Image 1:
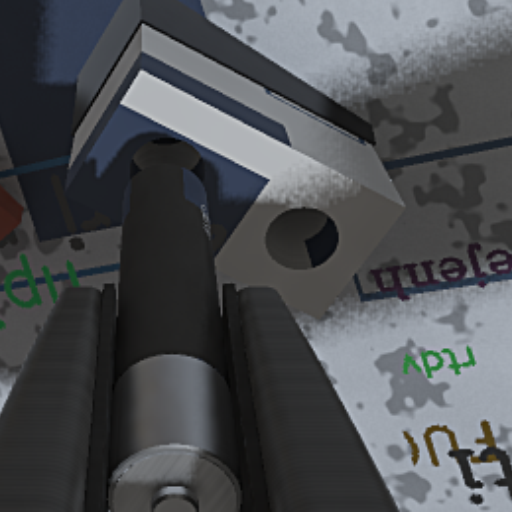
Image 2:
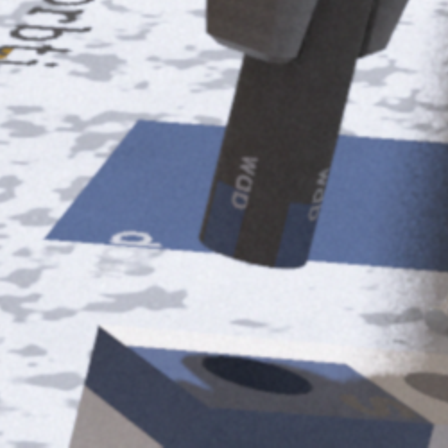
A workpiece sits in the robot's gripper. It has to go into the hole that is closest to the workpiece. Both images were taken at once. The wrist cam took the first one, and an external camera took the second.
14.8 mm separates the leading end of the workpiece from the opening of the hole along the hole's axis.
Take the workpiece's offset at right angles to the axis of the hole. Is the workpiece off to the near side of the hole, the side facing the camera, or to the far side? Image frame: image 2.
far
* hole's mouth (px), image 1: [167, 171]
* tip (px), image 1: [165, 198]
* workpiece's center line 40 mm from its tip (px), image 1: [171, 412]
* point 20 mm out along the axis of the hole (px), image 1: [170, 241]
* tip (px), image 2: [252, 253]
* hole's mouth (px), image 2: [257, 374]
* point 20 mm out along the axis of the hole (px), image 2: [294, 225]
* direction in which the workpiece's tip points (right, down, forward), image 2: [-0.24, 0.97, 0.10]
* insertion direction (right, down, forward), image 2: [-0.24, 0.97, 0.10]
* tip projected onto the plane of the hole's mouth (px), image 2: [224, 363]
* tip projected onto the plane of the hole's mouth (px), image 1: [163, 150]
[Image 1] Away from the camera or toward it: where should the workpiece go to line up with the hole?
Away from it
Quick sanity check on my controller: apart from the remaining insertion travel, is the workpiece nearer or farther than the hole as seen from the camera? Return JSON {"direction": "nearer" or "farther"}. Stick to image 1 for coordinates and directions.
{"direction": "nearer"}
